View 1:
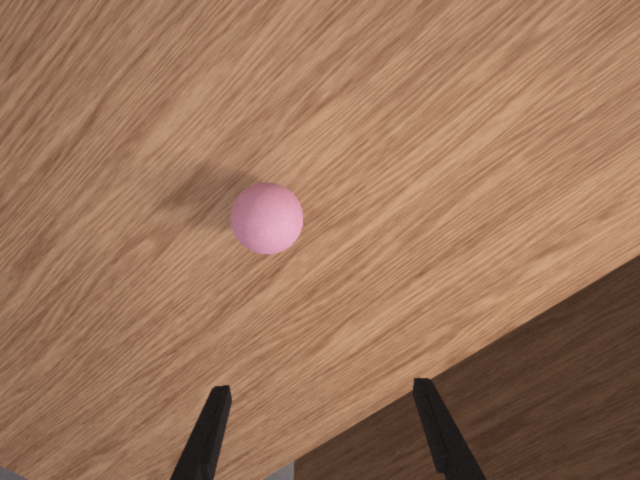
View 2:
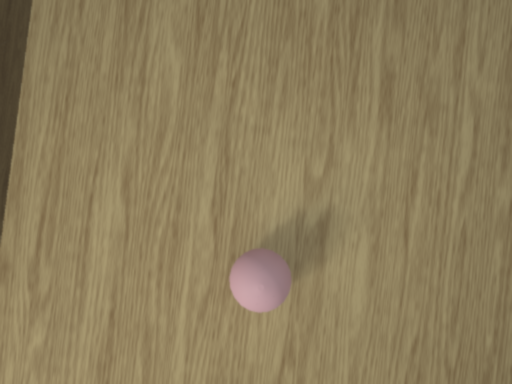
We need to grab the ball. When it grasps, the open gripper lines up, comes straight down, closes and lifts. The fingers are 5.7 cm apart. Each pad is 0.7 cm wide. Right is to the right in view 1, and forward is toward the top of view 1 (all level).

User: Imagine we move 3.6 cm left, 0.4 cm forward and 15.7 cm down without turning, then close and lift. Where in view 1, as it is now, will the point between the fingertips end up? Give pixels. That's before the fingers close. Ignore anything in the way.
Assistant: [264, 206]

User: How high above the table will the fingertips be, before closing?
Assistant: 3.1 cm

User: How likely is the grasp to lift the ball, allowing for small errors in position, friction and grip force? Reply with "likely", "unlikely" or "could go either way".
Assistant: could go either way

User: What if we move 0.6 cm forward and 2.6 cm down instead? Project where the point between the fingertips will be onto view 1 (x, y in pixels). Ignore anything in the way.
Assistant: [320, 320]

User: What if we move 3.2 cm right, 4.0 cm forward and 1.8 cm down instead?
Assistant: [423, 248]

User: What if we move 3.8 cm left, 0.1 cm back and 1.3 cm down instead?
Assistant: [209, 362]

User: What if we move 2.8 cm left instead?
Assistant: [232, 390]

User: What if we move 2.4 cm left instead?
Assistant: [243, 390]

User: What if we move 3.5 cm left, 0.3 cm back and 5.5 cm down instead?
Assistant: [241, 297]

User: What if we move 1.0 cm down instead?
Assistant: [321, 365]
